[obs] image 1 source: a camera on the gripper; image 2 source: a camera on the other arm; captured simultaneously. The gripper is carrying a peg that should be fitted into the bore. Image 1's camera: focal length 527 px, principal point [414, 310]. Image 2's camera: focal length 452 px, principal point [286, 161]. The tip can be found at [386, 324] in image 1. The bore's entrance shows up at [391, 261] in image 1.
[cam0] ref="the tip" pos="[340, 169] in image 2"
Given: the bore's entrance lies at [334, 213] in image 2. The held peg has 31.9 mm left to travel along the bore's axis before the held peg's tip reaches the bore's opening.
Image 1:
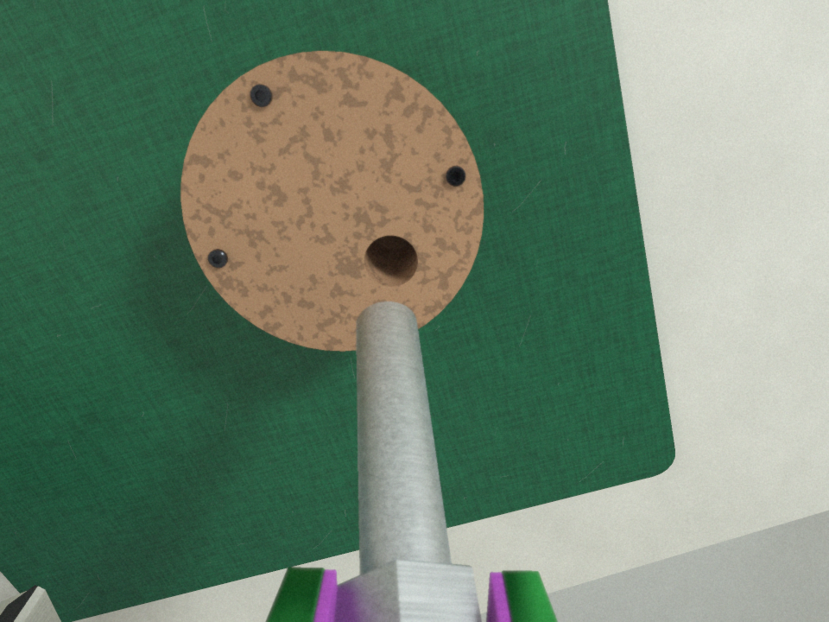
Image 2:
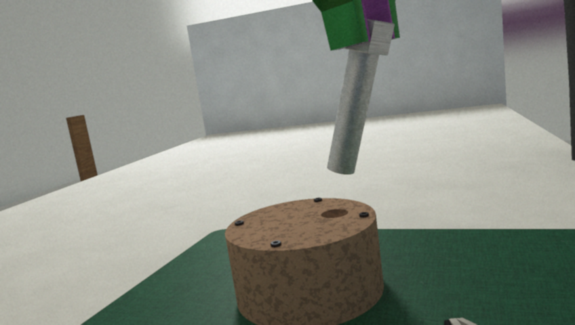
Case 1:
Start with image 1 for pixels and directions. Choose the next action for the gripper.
Swing the peg's rear end 6 degrees left and 17 degrees toward the camera, pivoting on its tip. Move the peg 10 mm toward the camera. Then push it straight in.
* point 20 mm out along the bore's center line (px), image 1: [389, 280]
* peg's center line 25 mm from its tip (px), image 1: [391, 386]
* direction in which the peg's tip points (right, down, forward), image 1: [-0.09, -0.66, 0.75]
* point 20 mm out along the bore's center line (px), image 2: [331, 185]
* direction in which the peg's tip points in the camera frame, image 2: [-0.15, 0.94, 0.31]
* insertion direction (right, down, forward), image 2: [0.14, 0.97, 0.19]
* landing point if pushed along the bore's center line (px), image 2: [346, 215]
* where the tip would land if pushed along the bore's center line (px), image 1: [389, 287]
